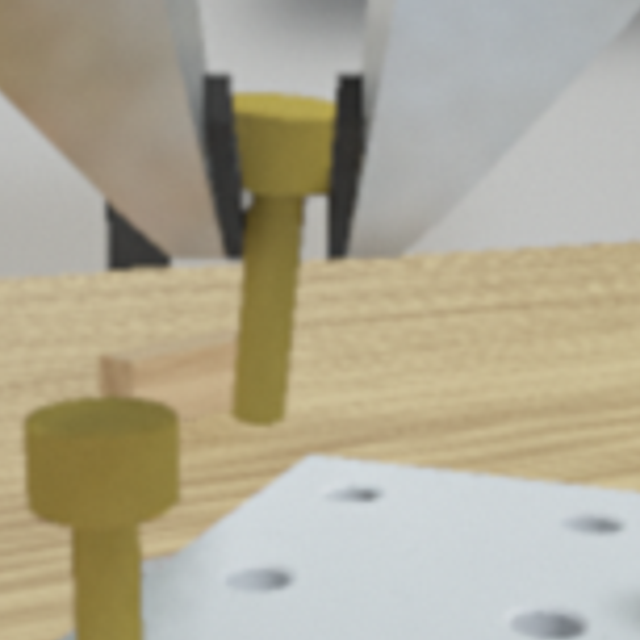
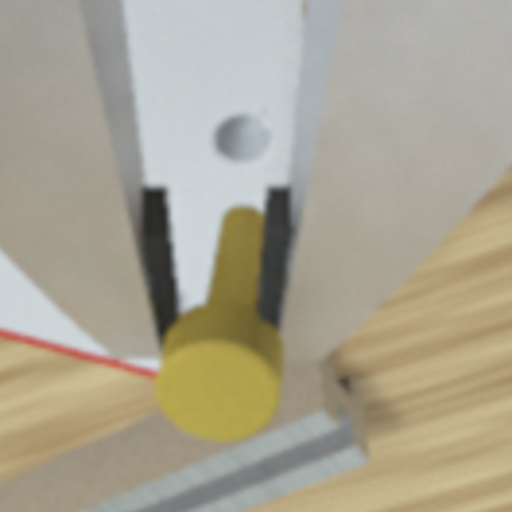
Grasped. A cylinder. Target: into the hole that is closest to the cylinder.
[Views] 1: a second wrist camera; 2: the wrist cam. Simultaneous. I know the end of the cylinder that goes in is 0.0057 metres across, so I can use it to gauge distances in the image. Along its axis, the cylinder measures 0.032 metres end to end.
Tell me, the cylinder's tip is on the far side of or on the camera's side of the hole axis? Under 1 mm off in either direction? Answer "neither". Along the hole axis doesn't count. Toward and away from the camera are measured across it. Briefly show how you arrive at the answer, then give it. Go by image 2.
Image 2: tip at (243, 225), hole at (242, 142)
Image 1: tip at (257, 414), hole at (258, 576)
Let g be the gap along the axis, d the offset away from image 2's camera, and s the offset to the right in image 2
s ≈ 0.0 mm
In image 2 it looks 9.5 mm out along the axis: 0.58 g + 0.82 d = 9.5
In image 1 it looks 16.6 mm out along the axis: 0.93 g + 0.38 d = 16.6
Solving: g = 18.4 mm, d = -1.5 mm
=> camera's side
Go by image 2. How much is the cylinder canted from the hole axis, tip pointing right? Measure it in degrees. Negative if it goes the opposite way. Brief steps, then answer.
Tip at (243, 225)
30 mm back along its center line: (219, 382)
If it were straight, that would be at (247, 417)
The difference has a component of 26.7 px left
At about 9.95 px/mm, that's 26.7 / 9.95 = 2.7 mm
Its rear end leans asin(2.7 / 30) = 5° that way, so its tip points right
=> 5
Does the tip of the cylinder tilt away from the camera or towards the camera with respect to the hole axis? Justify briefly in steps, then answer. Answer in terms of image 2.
Tip at (243, 225)
30 mm back along its center line: (219, 382)
If it were straight, that would be at (247, 417)
The difference has a component of 32.2 px towards the camera
At about 6.67 px/mm, that's 32.2 / 6.67 = 4.8 mm
Its rear end leans asin(4.8 / 30) = 9° that way, so its tip points away from the camera
=> away
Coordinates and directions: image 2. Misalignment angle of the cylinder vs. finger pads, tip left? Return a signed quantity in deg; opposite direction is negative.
-5
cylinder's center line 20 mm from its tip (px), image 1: (274, 228)
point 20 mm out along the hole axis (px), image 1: (257, 397)
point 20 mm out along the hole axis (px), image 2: (244, 243)
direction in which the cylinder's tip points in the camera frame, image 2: [0.09, -0.67, 0.74]
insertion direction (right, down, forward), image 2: [0.00, -0.78, 0.62]
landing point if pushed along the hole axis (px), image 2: (242, 132)
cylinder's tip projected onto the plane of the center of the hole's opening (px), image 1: (259, 581)
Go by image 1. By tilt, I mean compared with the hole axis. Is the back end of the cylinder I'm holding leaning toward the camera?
Yes.
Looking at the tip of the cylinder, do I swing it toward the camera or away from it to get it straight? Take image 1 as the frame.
Toward
